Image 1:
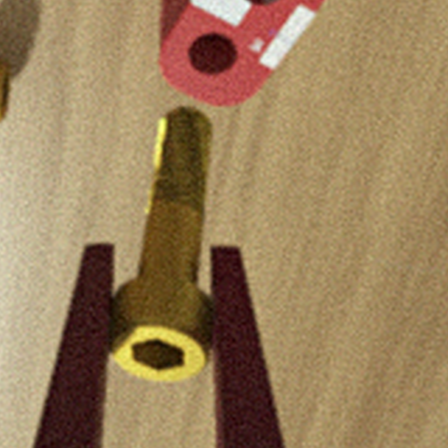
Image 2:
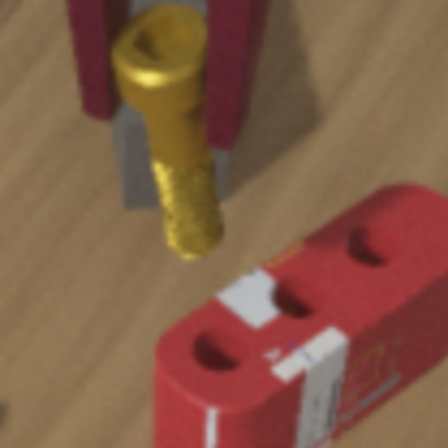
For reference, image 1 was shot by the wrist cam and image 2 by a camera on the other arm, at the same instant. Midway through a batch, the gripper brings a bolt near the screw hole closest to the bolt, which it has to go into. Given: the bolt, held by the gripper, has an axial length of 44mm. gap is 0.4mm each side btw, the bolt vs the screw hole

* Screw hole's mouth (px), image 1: [212, 54]
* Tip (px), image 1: [187, 123]
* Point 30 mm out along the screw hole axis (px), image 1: [219, 145]
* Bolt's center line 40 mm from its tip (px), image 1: [161, 328]
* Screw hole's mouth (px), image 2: [220, 349]
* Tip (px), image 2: [196, 235]
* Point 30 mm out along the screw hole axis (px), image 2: [229, 221]
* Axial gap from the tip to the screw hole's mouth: 24.6 mm
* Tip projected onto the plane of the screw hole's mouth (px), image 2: [190, 339]
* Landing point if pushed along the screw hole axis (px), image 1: [185, 51]

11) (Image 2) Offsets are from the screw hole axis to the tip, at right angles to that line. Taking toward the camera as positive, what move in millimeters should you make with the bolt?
2.0 mm

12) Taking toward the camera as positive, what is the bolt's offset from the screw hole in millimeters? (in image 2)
-2.0 mm

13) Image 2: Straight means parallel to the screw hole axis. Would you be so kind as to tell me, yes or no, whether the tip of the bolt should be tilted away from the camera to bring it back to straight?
No

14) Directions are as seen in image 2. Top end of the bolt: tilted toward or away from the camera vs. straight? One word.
toward

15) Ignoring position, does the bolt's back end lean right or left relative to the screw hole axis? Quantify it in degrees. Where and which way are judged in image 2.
Left, 9 degrees

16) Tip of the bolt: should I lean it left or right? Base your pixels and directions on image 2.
Left.

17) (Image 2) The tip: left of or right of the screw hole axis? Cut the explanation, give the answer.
Left

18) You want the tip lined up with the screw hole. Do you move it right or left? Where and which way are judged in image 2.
Right
